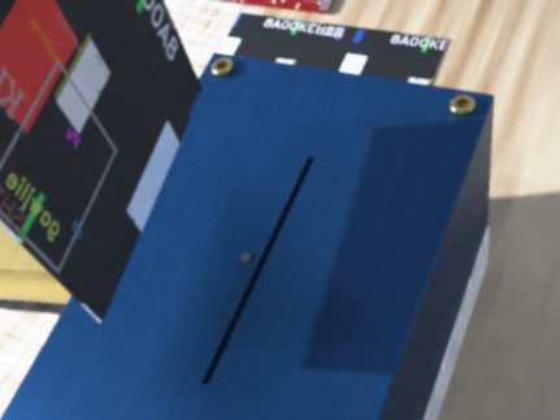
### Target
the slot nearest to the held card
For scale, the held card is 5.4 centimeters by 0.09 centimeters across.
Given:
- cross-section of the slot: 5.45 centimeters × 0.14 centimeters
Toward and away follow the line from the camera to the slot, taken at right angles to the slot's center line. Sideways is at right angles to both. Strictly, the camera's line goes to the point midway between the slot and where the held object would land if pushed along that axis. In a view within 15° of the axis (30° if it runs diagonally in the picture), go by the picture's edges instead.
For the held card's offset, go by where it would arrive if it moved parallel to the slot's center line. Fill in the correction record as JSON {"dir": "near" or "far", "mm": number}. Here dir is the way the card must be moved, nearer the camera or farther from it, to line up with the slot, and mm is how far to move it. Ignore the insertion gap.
{"dir": "near", "mm": 14}

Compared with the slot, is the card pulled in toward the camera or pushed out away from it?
Pushed out

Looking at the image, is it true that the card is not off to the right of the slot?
Yes

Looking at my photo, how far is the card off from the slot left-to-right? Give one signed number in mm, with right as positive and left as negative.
-12 mm

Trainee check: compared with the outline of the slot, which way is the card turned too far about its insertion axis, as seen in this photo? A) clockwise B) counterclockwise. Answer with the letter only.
B
